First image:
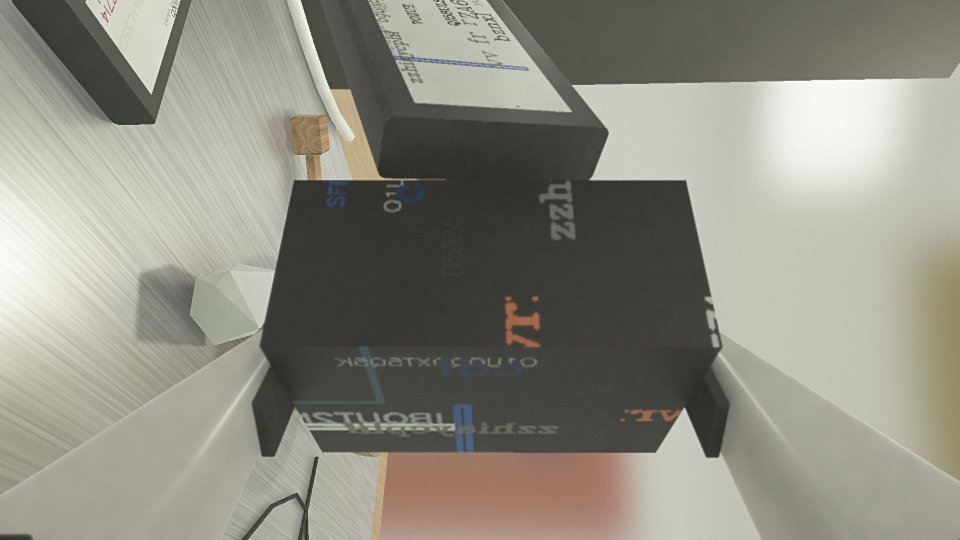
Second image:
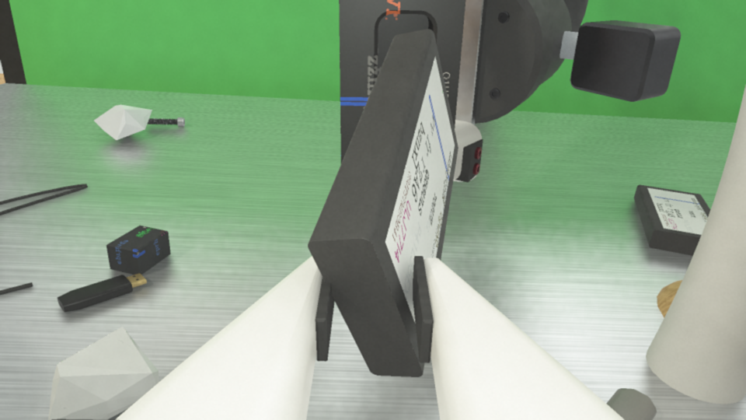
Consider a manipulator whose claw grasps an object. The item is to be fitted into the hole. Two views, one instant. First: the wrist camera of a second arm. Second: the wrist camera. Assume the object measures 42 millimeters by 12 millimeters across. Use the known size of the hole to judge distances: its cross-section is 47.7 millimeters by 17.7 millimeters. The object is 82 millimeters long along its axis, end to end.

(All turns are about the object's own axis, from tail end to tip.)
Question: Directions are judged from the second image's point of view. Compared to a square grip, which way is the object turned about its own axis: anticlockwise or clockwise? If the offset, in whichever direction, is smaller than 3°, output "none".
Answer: anticlockwise
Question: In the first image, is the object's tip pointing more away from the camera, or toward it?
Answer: toward
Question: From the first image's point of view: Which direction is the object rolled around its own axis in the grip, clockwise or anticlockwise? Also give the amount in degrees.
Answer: 17° clockwise
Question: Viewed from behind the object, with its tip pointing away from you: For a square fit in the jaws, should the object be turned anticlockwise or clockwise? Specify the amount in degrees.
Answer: 17° clockwise
